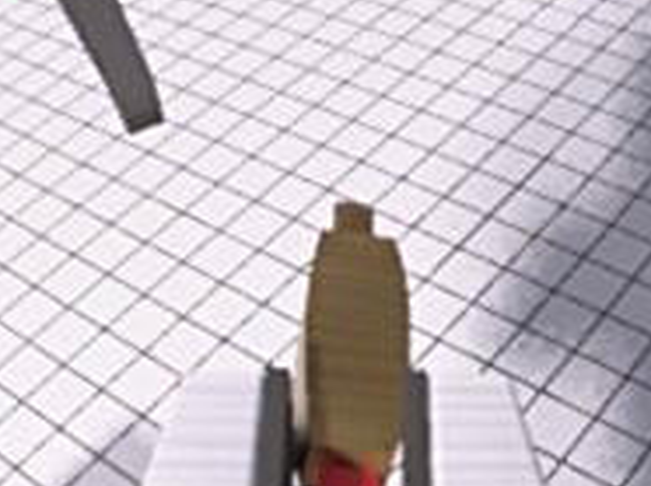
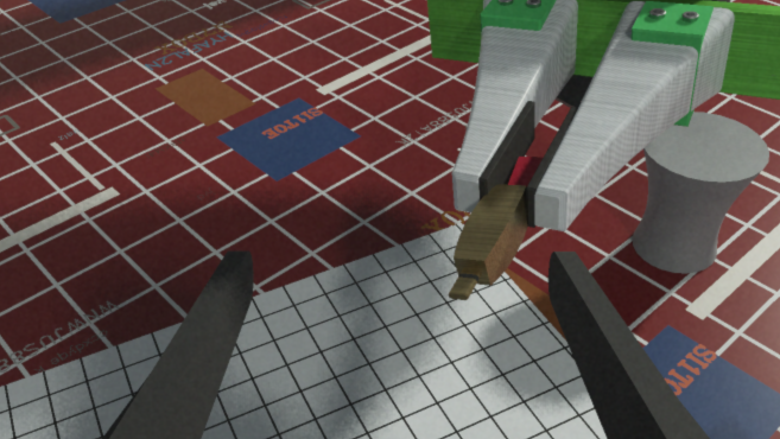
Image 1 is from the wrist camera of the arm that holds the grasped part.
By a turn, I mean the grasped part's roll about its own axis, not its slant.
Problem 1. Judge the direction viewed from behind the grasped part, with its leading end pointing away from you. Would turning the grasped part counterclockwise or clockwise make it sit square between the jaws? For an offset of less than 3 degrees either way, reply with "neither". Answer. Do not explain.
counterclockwise

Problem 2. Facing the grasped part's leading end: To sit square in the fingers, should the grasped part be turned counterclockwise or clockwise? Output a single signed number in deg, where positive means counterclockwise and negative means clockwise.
-9.5

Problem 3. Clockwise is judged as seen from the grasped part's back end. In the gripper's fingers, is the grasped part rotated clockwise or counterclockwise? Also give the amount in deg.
9.5 degrees clockwise
